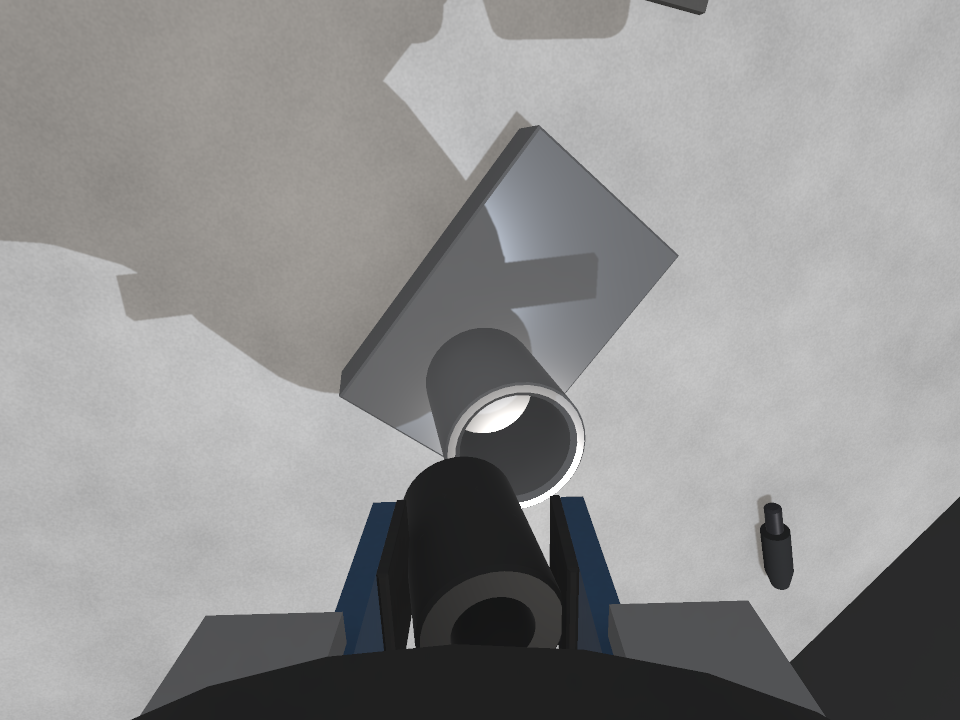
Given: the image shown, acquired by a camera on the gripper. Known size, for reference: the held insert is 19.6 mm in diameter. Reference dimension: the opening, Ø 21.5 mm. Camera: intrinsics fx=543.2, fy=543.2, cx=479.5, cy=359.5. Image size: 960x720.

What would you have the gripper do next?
Tilt the held insert's tail end 2° farther from the camera, pivoting on its leading end. Move the held insert 13.5 mm right and 1.5 mm closer to the camera. Then guide it straight in.
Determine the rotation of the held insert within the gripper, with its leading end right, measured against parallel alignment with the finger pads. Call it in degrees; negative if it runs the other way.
-11
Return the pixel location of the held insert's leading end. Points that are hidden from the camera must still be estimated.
(458, 507)
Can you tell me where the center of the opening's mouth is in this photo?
(517, 450)
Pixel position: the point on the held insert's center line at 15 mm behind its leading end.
(474, 563)
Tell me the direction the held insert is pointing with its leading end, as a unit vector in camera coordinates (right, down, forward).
[-0.19, -0.31, 0.93]
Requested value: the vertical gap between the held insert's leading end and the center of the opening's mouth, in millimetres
7.5
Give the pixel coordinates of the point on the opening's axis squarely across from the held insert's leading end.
(528, 471)
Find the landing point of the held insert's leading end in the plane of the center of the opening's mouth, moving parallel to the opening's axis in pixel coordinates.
(452, 483)
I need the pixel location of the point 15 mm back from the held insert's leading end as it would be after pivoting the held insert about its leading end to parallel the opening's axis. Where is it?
(474, 567)
